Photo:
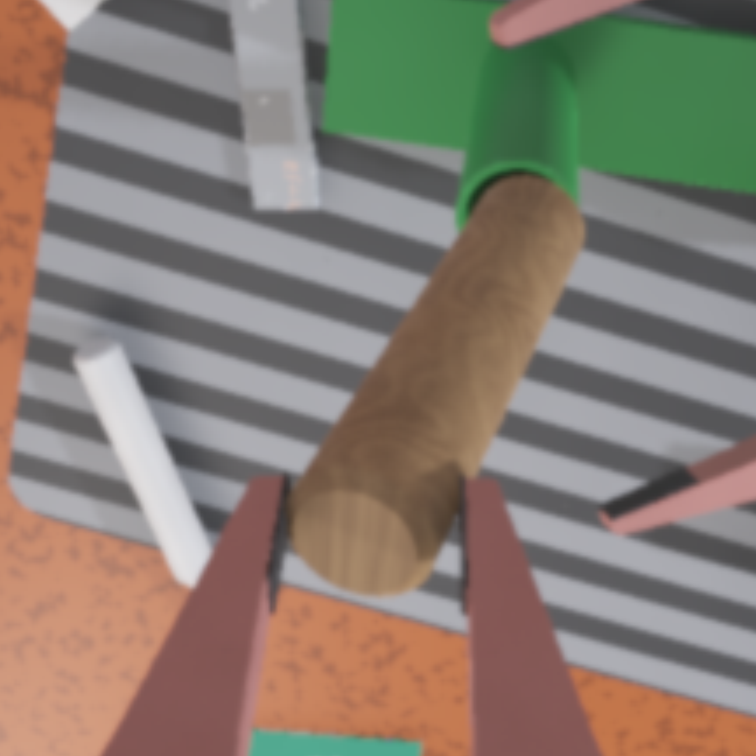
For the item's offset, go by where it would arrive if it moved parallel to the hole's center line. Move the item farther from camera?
Yes
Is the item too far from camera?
No
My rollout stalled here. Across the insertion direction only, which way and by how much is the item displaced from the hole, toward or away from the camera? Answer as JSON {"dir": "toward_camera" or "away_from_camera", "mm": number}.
{"dir": "toward_camera", "mm": 3.0}
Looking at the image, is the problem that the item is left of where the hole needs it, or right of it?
It's right of it.
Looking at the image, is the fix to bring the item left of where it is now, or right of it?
The fix is to bring it left.
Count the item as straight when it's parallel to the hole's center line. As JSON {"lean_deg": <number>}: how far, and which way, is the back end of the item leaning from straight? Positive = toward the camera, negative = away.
{"lean_deg": -2}
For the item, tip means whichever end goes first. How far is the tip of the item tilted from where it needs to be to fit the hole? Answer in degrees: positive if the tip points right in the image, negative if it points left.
+12°
